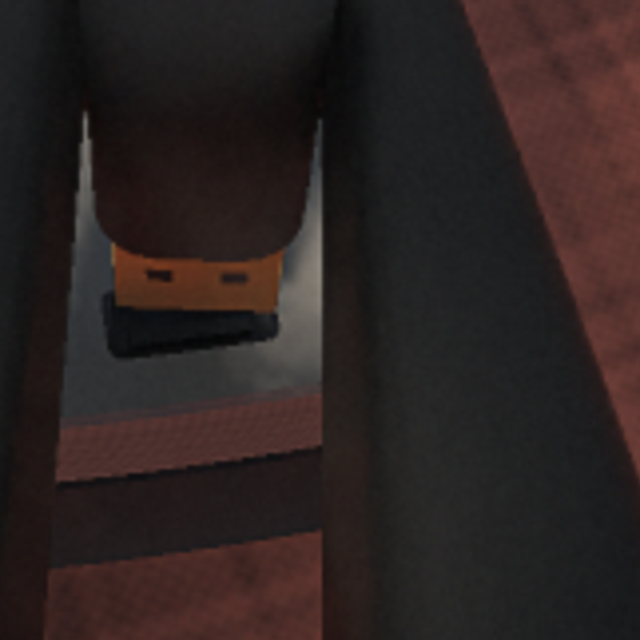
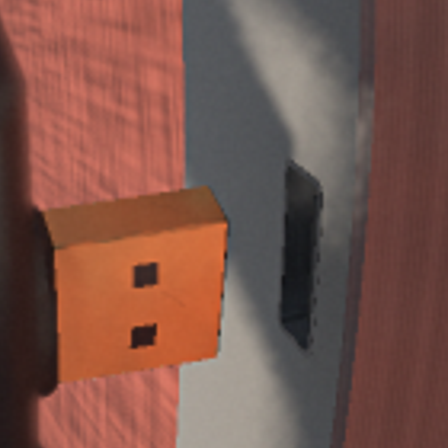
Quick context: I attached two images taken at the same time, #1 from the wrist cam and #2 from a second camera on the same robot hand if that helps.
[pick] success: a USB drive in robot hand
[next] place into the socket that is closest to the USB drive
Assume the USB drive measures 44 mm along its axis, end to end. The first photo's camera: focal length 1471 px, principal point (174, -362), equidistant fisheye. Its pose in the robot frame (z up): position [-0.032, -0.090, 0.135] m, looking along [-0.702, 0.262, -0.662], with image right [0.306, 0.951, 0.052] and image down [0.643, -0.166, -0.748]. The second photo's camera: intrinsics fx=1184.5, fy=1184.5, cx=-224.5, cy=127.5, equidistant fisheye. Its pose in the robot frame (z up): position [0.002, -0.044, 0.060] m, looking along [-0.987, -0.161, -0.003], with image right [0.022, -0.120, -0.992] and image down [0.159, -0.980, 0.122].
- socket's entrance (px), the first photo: (190, 316)
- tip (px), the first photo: (196, 284)
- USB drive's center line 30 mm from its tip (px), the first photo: (204, 55)
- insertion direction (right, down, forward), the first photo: [-0.05, 0.75, 0.66]
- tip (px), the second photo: (215, 273)
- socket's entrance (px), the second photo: (299, 259)
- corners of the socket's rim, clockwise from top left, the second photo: (288, 163), (319, 188), (308, 353), (280, 322)
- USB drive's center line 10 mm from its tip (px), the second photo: (75, 295)
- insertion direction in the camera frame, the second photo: [0.99, -0.12, 0.00]
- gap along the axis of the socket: 0.7 cm
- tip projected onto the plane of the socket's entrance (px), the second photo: (299, 258)
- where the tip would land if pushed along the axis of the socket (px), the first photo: (191, 316)
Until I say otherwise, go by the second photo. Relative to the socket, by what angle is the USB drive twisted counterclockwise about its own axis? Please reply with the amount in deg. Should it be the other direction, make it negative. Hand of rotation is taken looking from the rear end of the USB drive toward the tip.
-12
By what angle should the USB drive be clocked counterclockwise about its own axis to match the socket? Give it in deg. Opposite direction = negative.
12
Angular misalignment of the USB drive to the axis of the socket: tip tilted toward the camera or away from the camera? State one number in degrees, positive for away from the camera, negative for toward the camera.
-5
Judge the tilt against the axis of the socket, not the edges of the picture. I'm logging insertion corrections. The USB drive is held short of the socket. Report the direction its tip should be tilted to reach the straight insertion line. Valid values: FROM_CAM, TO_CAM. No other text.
FROM_CAM
